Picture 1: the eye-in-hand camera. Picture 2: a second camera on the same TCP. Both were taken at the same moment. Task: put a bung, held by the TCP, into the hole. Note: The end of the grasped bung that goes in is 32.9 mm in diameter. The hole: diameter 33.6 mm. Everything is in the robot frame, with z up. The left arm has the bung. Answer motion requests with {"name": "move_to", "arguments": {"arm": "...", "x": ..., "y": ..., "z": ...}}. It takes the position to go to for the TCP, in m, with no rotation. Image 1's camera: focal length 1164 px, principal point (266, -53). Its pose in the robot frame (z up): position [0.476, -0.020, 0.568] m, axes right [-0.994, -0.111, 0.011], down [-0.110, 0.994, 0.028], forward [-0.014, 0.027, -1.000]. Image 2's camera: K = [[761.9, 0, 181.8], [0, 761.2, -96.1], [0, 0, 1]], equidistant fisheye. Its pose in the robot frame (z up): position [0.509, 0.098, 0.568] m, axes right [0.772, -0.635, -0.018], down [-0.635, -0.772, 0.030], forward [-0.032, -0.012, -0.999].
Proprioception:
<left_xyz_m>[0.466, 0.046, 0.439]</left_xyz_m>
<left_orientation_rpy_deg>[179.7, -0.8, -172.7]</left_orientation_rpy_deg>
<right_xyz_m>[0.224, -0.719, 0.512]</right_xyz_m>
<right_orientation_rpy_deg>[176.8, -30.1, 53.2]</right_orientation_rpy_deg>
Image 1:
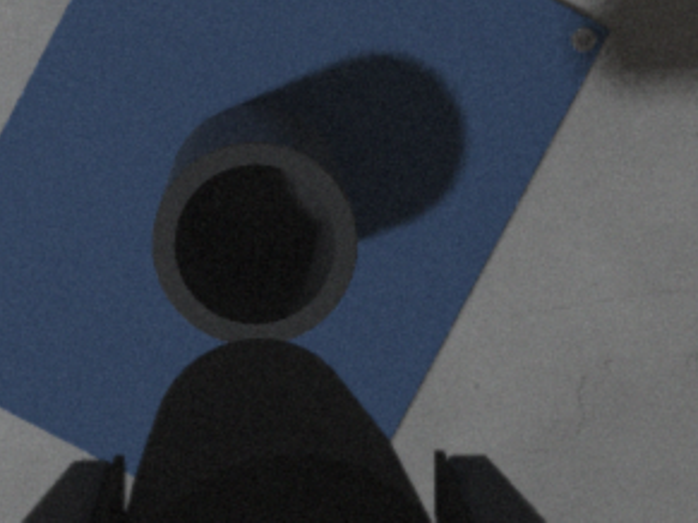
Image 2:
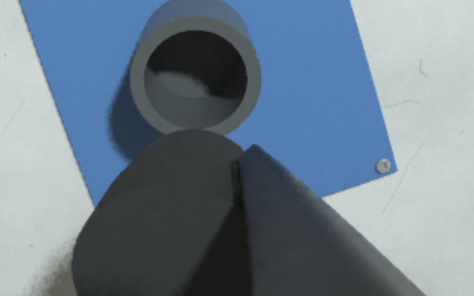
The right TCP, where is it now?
[0.224, -0.719, 0.512]
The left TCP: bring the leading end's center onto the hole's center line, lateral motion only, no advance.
{"name": "move_to", "arguments": {"arm": "left", "x": 0.466, "y": 0.046, "z": 0.439}}
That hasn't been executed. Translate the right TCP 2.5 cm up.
{"name": "move_to", "arguments": {"arm": "right", "x": 0.224, "y": -0.719, "z": 0.537}}
